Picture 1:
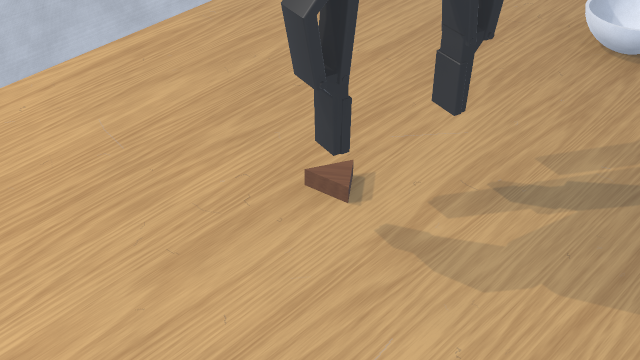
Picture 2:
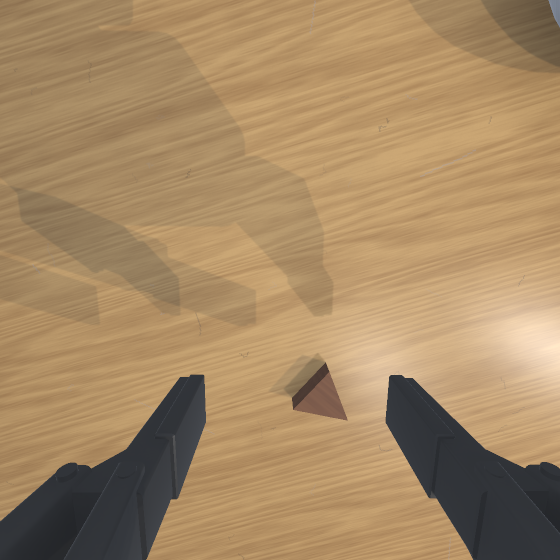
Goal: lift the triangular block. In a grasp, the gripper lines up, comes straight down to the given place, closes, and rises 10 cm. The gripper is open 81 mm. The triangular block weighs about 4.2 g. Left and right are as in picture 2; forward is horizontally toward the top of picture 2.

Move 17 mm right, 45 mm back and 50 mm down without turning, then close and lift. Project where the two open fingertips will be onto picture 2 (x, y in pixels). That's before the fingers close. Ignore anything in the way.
(253, 416) and (378, 416)

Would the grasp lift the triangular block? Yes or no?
Yes

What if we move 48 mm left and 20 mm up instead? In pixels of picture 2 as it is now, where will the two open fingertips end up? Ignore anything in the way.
(60, 432) and (279, 432)

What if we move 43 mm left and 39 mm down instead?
(148, 359) and (288, 360)

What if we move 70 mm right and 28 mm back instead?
(359, 453) and (531, 453)

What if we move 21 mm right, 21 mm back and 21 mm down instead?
(255, 411) and (407, 411)

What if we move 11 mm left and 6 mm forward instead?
(179, 385) and (363, 386)

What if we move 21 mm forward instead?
(203, 355) and (389, 356)

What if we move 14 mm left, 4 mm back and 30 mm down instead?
(193, 373) and (340, 374)
